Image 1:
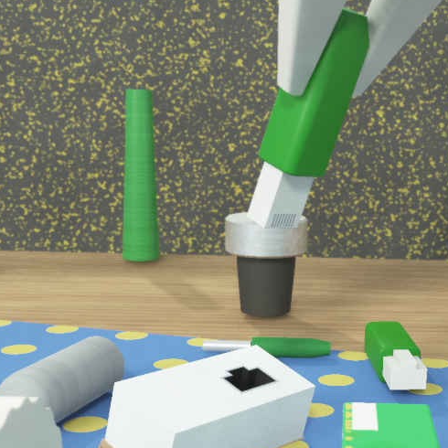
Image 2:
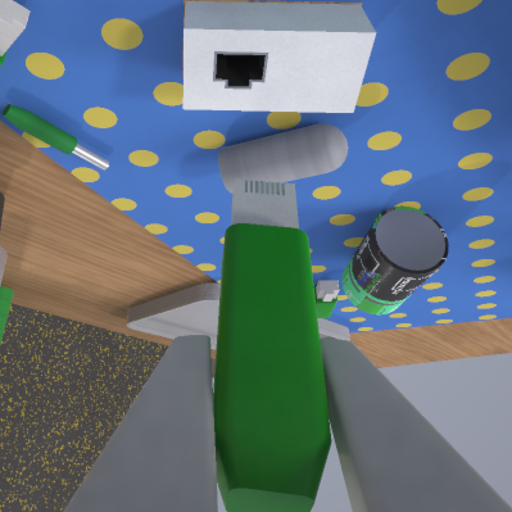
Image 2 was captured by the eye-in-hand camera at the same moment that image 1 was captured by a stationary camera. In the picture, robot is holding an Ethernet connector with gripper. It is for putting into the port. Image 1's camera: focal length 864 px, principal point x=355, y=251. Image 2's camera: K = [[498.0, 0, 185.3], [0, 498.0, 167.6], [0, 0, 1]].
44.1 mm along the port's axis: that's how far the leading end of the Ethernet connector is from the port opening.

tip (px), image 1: x=271, y=222
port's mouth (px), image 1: x=249, y=379
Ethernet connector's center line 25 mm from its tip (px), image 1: x=303, y=128
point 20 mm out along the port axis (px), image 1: x=265, y=312
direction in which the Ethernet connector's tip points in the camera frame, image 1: [-0.33, 0.89, 0.30]
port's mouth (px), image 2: x=240, y=67
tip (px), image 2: x=262, y=193
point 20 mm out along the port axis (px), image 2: x=245, y=111
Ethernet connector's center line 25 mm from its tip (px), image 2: x=264, y=296
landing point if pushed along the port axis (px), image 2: x=247, y=76
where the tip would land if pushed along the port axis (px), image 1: x=237, y=376
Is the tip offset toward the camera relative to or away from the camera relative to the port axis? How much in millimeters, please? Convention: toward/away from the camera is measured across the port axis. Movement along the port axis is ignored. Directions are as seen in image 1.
0.2 mm away
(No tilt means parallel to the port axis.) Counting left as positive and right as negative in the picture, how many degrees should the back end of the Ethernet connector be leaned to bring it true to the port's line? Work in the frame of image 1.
6°
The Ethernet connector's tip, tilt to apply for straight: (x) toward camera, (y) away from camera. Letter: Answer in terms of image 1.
y
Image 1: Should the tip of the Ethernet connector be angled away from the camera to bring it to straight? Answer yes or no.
yes
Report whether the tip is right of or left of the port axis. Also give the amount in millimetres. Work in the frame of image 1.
3.4 mm left
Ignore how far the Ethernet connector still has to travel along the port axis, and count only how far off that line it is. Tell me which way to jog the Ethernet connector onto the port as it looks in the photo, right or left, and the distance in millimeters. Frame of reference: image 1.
Right, 3.4 millimeters
